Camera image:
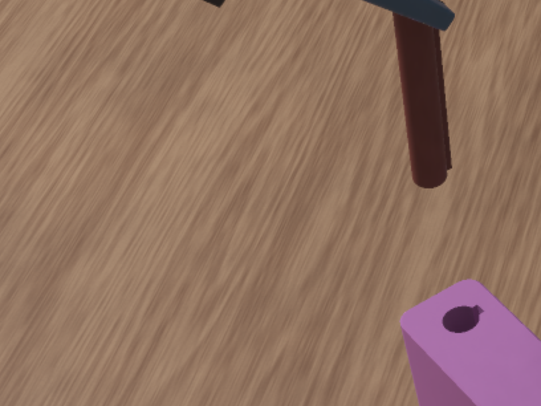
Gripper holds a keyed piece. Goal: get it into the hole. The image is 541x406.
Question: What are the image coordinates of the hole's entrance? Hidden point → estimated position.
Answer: (460, 319)

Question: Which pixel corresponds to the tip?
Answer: (429, 176)

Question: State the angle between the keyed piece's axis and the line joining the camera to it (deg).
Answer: 41°

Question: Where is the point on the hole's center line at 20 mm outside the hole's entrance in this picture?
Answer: (449, 260)

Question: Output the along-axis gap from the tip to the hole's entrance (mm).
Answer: 45 mm

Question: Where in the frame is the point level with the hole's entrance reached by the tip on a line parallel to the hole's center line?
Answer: (457, 315)

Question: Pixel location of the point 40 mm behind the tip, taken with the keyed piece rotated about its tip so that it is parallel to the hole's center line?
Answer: (401, 35)

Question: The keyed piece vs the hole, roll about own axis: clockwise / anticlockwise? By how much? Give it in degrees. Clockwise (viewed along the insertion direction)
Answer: Clockwise, 3°

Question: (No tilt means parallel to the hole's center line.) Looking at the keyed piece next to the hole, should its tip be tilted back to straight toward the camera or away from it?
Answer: Its tip should be tilted back toward the camera.

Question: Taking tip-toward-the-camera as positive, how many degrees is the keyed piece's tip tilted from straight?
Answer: -9 degrees

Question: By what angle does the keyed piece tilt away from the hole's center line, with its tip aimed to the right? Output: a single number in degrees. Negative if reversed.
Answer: -3

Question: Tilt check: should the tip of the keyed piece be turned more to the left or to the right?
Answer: right

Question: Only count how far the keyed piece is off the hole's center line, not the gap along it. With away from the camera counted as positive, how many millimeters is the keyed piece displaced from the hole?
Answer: 1 mm

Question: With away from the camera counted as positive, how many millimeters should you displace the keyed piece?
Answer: -1 mm
